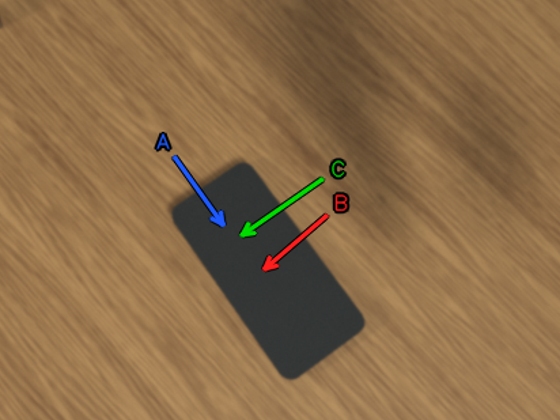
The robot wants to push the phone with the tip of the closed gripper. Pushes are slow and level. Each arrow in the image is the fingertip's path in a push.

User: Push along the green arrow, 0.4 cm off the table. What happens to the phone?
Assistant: It slides, and turns counterclockwise by about 30° (seen from above).
